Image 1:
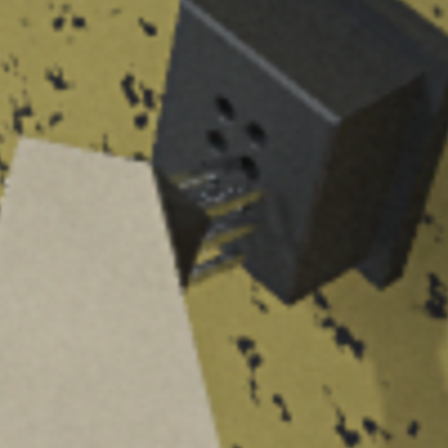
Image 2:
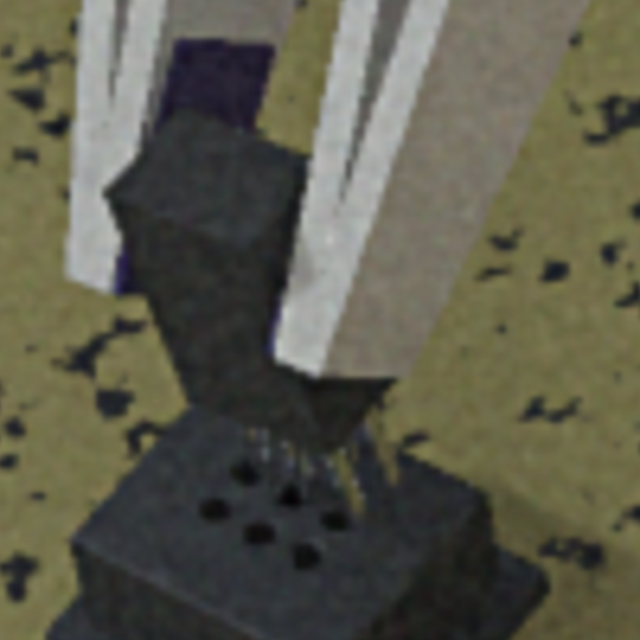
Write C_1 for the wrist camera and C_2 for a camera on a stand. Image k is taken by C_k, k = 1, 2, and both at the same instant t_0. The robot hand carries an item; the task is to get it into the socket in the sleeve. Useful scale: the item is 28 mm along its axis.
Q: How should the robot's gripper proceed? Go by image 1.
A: Swing the item's tail end 5° toward the bottom of the picture and 8° further from the camera, pivoting on its leading end. Move the item 3.7 mm toward the top of the picture. Then guide it straight in.

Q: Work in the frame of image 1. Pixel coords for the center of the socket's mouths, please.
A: (232, 155)

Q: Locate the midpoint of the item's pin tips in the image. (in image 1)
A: (235, 209)

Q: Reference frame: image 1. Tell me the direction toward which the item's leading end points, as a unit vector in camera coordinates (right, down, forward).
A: [0.77, -0.29, 0.57]

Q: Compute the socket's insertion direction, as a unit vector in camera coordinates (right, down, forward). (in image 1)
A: [0.79, -0.42, 0.46]

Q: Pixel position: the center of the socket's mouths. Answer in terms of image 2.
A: (277, 512)

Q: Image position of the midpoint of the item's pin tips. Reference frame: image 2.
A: (331, 479)

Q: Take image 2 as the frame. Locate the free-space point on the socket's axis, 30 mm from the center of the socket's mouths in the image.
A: (216, 215)

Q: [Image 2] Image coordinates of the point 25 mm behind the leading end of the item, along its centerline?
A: (226, 210)

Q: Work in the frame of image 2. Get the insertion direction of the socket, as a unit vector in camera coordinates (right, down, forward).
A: [-0.02, 0.55, 0.83]

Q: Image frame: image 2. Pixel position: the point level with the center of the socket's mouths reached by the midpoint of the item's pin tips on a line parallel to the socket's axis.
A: (335, 497)

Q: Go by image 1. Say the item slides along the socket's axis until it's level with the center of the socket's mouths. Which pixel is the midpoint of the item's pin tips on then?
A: (253, 199)
